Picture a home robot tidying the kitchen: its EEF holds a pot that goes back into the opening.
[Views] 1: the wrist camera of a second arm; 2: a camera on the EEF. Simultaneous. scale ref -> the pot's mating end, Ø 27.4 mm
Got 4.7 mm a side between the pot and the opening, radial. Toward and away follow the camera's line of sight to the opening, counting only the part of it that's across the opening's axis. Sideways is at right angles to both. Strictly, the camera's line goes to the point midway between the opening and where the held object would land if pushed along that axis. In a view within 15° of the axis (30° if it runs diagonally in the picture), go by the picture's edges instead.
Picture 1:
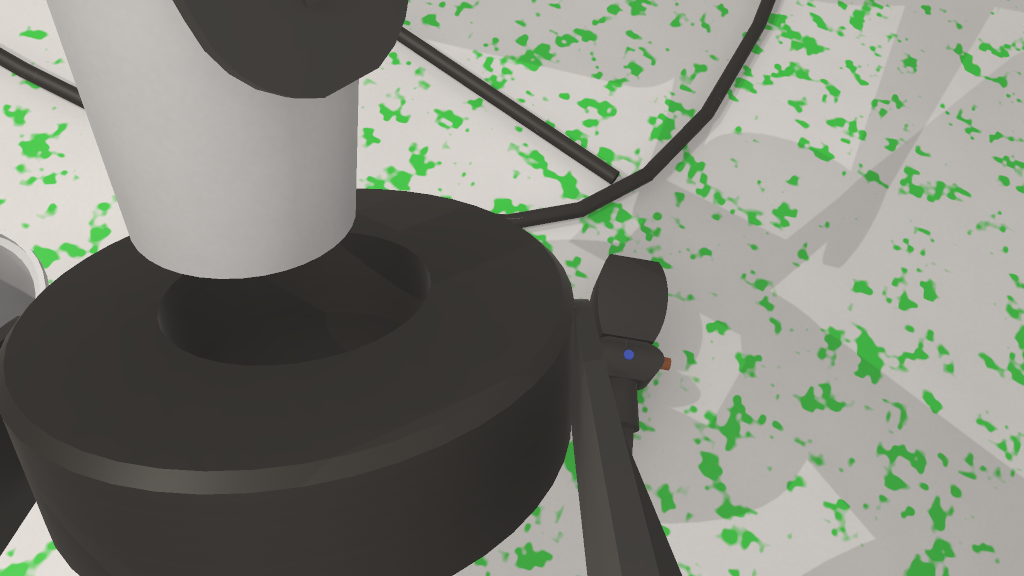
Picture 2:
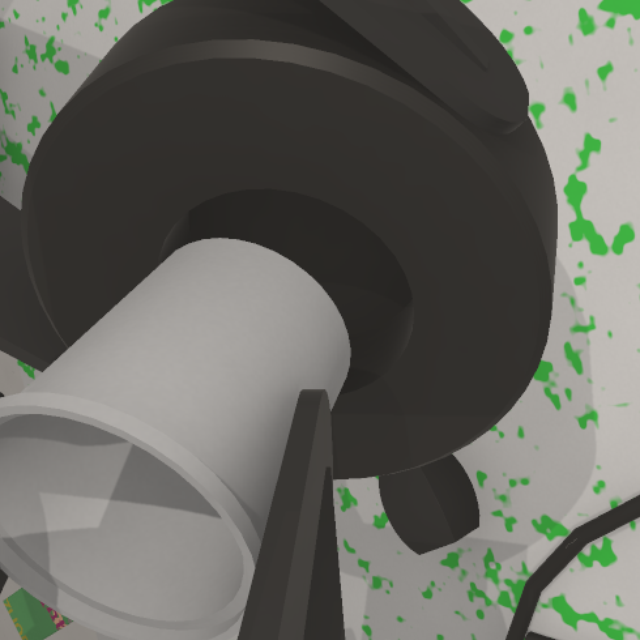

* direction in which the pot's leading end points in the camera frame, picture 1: [-0.07, 0.79, 0.61]
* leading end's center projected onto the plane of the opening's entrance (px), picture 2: (275, 268)
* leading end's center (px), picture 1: (245, 212)
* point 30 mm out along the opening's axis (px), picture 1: (262, 74)
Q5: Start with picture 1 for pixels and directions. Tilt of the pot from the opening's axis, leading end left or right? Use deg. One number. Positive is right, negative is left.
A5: -2
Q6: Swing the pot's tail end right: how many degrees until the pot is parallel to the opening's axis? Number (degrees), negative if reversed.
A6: -2
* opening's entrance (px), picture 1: (297, 289)
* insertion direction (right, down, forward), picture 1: [0.02, 0.87, 0.49]
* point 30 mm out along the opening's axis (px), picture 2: (228, 451)
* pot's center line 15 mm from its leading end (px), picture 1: (228, 102)
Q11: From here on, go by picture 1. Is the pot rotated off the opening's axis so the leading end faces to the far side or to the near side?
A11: far side
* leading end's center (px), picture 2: (250, 330)
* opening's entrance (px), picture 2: (285, 301)
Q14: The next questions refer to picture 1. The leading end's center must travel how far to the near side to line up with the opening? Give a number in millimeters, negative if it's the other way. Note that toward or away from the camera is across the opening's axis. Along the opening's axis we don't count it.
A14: -3
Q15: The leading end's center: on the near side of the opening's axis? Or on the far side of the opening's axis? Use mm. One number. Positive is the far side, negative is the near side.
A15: -3
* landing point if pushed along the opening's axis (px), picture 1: (263, 306)
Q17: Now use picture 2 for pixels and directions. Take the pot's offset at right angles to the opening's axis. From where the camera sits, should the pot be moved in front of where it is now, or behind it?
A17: behind
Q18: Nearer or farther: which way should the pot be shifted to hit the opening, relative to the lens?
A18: Farther
